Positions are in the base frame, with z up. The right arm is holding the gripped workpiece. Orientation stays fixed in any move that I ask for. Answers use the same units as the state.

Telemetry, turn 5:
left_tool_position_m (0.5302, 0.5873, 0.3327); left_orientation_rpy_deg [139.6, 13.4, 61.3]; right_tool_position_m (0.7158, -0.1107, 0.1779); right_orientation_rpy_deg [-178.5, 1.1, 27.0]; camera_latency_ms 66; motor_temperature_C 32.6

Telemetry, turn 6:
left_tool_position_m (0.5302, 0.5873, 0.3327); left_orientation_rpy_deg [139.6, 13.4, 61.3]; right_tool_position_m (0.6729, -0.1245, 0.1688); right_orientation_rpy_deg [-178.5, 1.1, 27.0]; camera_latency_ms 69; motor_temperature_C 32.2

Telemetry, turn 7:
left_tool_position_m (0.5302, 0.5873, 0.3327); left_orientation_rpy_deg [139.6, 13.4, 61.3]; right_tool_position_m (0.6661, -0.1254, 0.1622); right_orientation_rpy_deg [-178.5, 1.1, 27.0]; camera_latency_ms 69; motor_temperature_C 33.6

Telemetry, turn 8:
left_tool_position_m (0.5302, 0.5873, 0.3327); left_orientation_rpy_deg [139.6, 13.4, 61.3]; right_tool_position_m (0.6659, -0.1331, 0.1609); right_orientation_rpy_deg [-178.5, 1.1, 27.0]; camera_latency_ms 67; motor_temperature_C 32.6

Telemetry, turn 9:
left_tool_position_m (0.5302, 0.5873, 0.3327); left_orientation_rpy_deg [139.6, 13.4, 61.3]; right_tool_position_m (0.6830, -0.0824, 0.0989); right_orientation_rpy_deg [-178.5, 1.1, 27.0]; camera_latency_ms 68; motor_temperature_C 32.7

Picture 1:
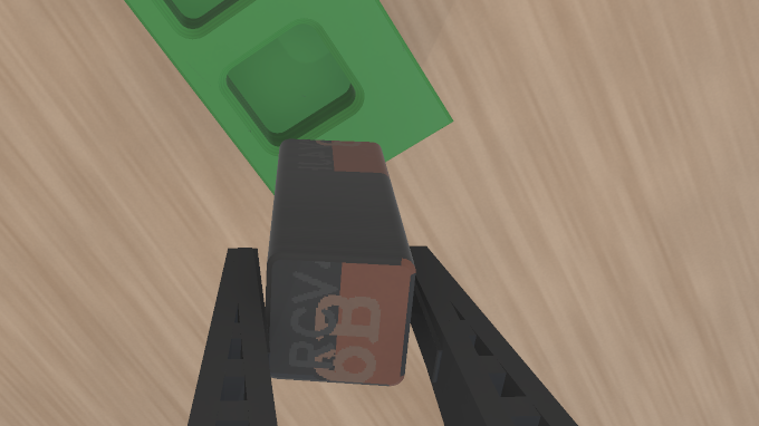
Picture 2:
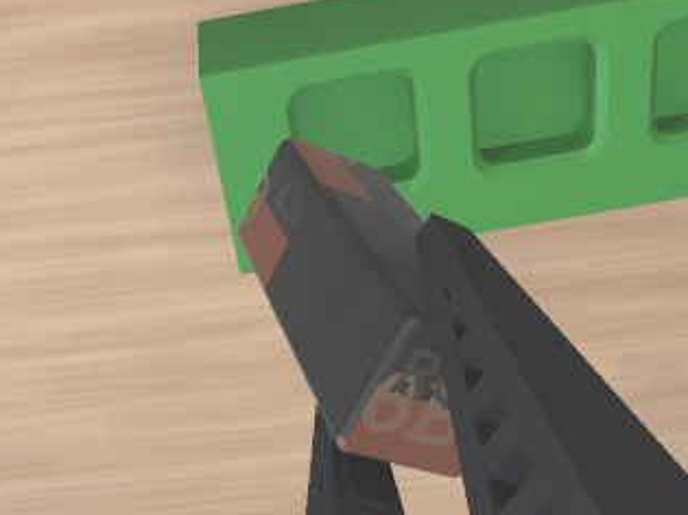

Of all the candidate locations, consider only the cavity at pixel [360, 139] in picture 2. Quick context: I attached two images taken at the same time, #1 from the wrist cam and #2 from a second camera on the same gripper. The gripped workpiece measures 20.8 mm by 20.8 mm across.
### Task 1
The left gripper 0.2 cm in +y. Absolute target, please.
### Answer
(0.5302, 0.5893, 0.3327)
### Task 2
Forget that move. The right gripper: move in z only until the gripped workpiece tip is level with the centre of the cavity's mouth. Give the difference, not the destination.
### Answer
(0.0000, 0.0000, -0.0262)
